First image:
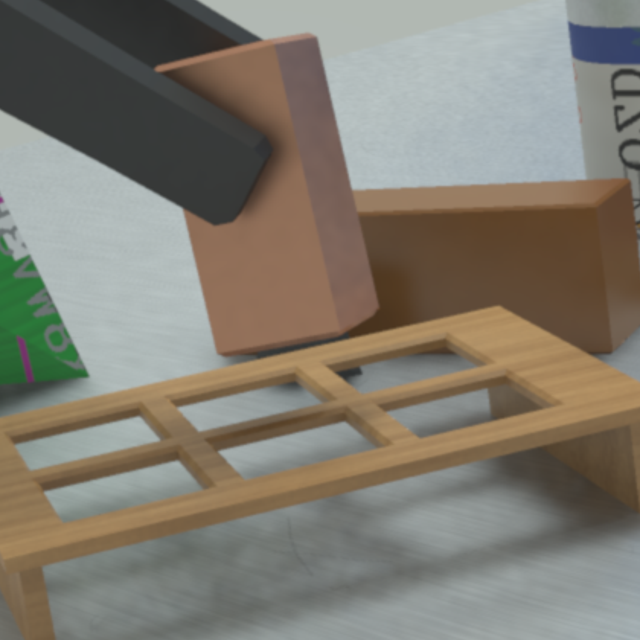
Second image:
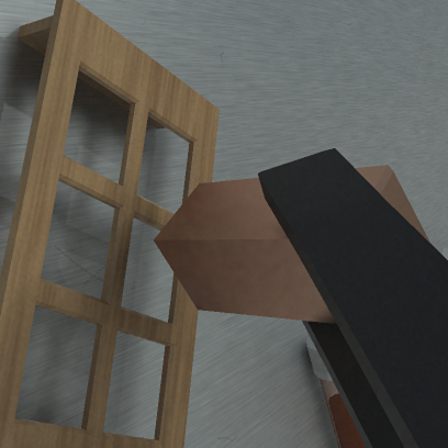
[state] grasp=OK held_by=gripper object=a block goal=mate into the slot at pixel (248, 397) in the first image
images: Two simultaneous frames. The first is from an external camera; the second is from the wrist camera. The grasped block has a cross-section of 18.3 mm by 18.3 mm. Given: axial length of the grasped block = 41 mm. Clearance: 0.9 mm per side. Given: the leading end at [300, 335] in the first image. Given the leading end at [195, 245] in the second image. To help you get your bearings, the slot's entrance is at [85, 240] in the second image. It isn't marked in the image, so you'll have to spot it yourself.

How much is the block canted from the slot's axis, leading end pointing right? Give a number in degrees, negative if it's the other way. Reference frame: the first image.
4
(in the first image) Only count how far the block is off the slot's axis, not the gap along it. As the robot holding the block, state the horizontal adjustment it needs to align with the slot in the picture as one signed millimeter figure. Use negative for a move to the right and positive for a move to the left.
+8.8 mm
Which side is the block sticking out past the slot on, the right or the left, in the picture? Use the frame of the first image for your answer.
right
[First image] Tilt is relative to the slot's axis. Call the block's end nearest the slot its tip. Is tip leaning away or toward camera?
toward
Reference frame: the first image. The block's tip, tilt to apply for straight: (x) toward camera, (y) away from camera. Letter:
y
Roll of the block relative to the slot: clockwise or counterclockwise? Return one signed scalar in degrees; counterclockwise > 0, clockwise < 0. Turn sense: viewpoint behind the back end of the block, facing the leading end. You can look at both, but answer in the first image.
-34
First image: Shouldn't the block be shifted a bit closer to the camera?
No
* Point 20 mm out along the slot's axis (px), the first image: [228, 269]
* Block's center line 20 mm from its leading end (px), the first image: [268, 197]
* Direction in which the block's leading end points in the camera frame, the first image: [0.23, 0.97, 0.09]
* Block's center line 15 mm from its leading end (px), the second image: [256, 245]
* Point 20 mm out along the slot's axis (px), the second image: [169, 241]
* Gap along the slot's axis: 13.1 mm
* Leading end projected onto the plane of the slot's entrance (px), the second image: [143, 245]
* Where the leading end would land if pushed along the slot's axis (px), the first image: [313, 423]
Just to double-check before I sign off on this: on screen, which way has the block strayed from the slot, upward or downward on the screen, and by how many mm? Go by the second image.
Downward, 0.8 mm
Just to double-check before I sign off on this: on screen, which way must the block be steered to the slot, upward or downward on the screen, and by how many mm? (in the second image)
Upward, 0.8 mm
